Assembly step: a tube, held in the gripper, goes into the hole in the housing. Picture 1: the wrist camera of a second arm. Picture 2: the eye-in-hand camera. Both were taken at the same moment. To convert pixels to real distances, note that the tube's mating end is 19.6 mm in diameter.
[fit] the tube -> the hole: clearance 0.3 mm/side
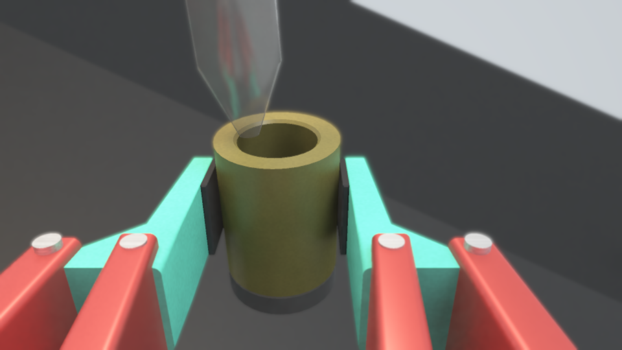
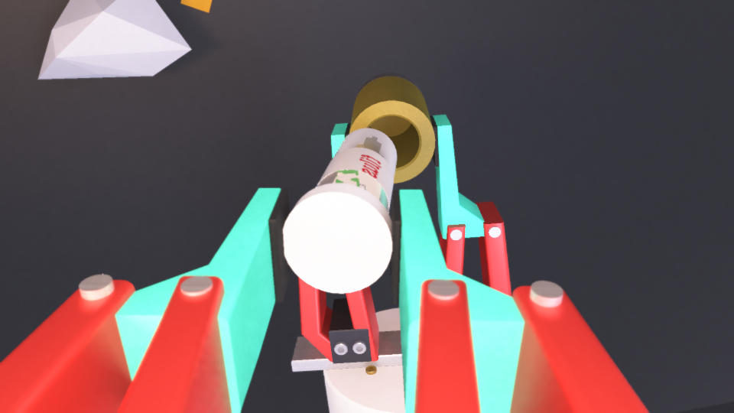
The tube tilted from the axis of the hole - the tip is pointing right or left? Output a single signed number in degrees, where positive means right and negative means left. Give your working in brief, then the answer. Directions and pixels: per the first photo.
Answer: Tip at [249, 134]
20 mm back along its center line: [238, 52]
If it were straight, that would be at [243, 54]
The difference has a component of 4.9 px left
At about 4.42 px/mm, that's 4.9 / 4.42 = 1.1 mm
Its tail end leans asin(1.1 / 20) = 3° that way, so its tip points right
Final answer: 3
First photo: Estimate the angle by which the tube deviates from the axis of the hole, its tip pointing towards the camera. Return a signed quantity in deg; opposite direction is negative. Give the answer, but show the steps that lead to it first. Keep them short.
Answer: If it were straight, the tube would be seen about 64° from end-on
It's seen about 70° from end-on
Its tail end leans 70 - 64 = 6° farther from the camera, so its tip points closer to the camera
Final answer: 6
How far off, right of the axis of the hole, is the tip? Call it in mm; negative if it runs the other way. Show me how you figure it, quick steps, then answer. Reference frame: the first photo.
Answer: Tip at [249, 134], hole at [277, 137]
Gap along the axis ≈ 0.4 mm
Pushed straight in, it lands at [249, 136]
Its miss has a component of 27.6 px left
Scale that way ≈ 4.03 px/mm
Offset = 27.6 / 4.03 = 6.8 mm
Final answer: -6.8
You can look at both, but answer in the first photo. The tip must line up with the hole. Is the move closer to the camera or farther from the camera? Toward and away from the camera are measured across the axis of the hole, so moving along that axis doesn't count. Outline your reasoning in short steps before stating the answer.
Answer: The first photo: tip at [249, 134], hole at [277, 137]
The second photo: tip at [372, 143], hole at [391, 143]
Let g be the gap along the axis, d the offset away from the first photo's camera, and s the offset to the right in the first photo
s ≈ -6.8 mm
In the first photo it looks 0.9 mm out along the axis: 0.9 g + 0.44 d + 0.01 s = 0.9
In the second photo it looks -0.3 mm out along the axis: 0.33 g - 0.93 d - 0.13 s = -0.3
Solving: g = 0.4 mm, d = 1.4 mm
Final answer: closer
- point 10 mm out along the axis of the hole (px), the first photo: [275, 99]
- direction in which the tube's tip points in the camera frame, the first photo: [0.07, 0.90, 0.43]
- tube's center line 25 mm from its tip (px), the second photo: [365, 163]
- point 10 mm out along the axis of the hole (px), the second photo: [392, 153]
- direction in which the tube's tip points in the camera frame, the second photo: [0.10, -0.36, 0.93]
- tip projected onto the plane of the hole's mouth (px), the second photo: [372, 143]
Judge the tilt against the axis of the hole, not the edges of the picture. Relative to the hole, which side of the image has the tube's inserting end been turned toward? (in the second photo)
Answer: Right
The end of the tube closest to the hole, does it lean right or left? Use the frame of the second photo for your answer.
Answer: It leans right.
